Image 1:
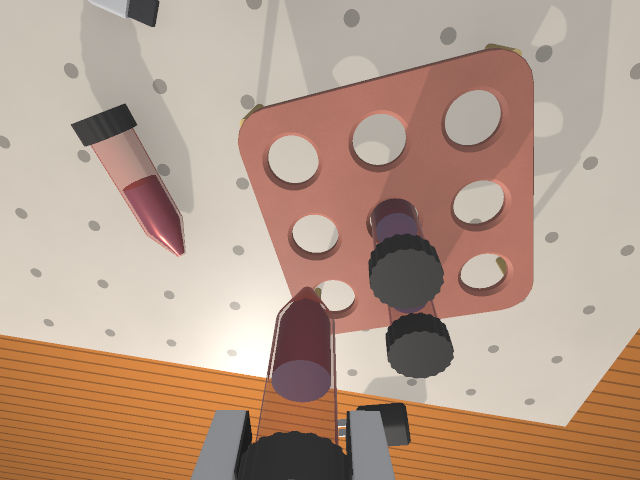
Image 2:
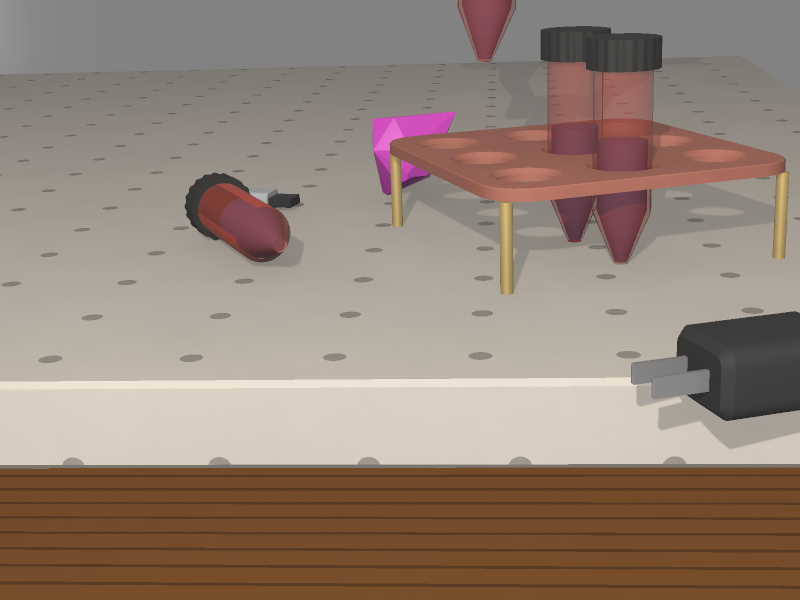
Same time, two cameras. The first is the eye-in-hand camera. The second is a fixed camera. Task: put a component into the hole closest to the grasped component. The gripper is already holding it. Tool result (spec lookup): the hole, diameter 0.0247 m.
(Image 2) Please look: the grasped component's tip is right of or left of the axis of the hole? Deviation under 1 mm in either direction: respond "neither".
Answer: neither
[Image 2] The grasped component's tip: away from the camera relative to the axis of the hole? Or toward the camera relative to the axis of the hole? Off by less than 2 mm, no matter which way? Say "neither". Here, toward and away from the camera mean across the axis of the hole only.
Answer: toward
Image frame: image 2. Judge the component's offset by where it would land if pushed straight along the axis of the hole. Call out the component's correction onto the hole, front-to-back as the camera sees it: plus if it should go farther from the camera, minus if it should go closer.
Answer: +5 mm
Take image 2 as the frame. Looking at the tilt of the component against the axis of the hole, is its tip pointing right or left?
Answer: left
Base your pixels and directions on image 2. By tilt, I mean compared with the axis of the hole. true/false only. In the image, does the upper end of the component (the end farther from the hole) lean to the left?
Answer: false
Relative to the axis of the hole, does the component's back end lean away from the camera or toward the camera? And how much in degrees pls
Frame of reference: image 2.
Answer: away, 2°
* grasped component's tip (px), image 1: (307, 291)
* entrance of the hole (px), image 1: (314, 237)
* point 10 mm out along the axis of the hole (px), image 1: (313, 247)
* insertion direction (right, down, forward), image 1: [0.07, -0.50, 0.87]
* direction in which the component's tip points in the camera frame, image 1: [0.01, -0.48, 0.88]
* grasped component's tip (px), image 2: (484, 61)
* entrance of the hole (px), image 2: (484, 157)
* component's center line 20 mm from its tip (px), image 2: (486, 10)
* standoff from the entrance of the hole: 40 mm
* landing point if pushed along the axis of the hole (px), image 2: (486, 159)
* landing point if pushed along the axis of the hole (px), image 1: (314, 245)
